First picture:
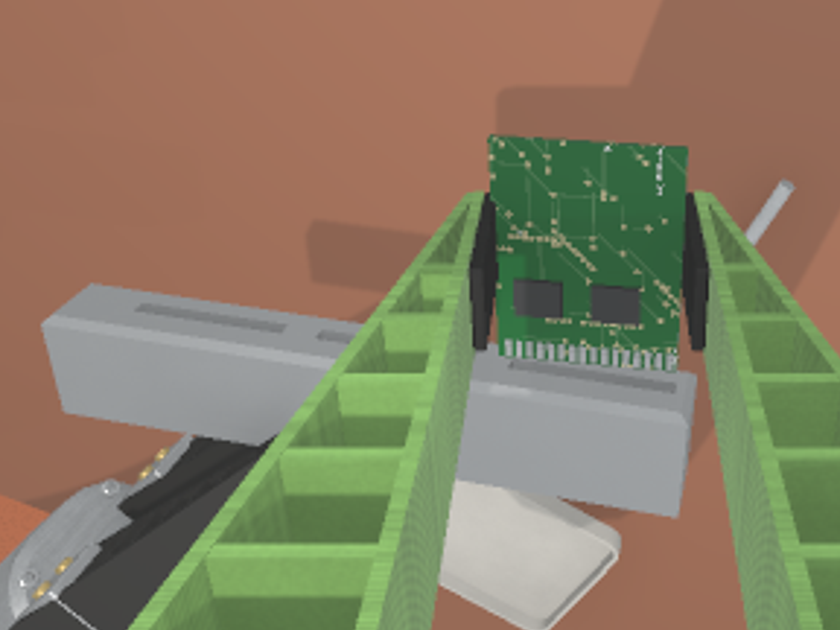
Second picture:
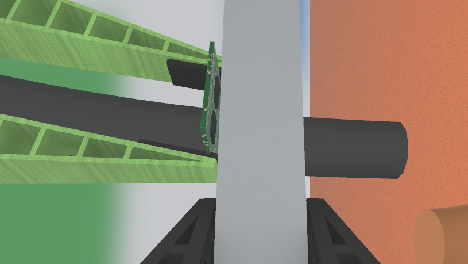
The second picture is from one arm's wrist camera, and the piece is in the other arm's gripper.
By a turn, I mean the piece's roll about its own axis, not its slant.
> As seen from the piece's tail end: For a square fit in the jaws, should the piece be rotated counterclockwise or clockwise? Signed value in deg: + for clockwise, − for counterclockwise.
-9

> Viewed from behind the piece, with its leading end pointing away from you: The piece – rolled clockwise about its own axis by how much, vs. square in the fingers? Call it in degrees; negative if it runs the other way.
9

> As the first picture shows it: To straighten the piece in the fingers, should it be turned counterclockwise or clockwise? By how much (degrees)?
9 degrees counterclockwise
